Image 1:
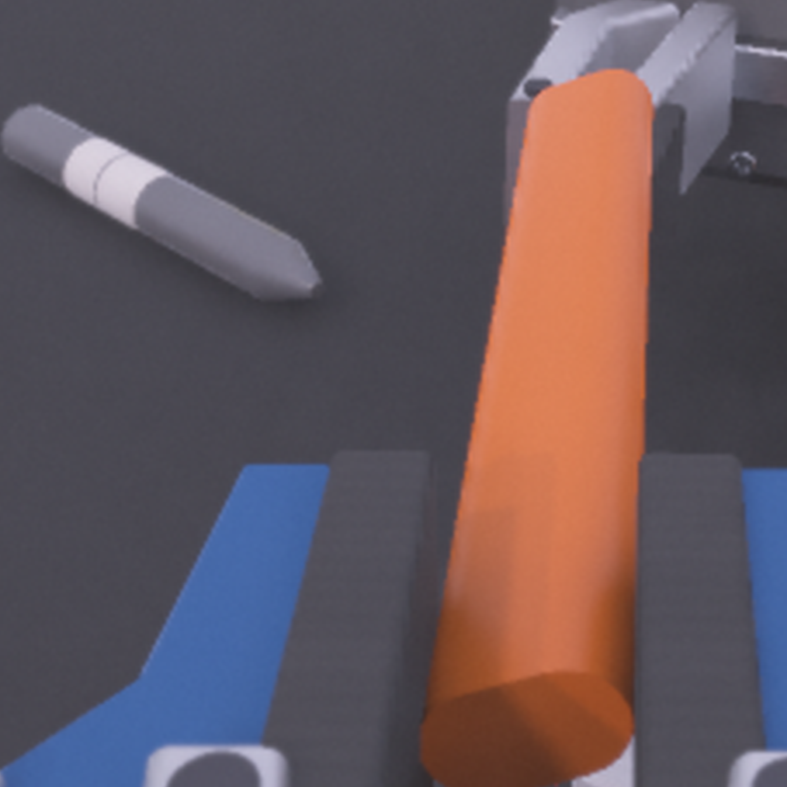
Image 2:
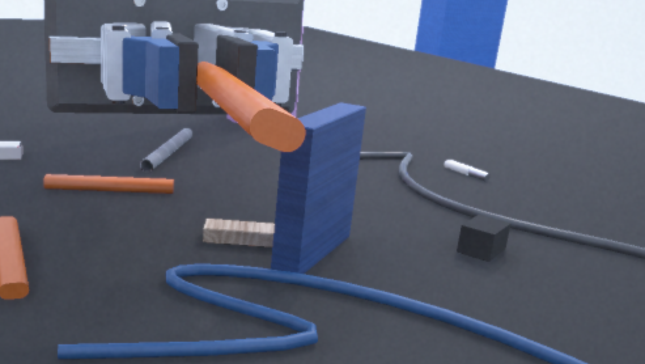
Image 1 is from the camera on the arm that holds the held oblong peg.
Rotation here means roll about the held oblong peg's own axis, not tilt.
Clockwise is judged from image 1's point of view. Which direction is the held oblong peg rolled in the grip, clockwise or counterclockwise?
Counterclockwise

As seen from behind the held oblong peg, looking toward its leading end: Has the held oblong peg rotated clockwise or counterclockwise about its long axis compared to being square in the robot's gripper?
Counterclockwise

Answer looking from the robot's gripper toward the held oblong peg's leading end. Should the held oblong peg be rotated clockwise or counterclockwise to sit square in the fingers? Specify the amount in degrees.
Clockwise, 20°

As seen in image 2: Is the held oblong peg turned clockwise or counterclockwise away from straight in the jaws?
Clockwise
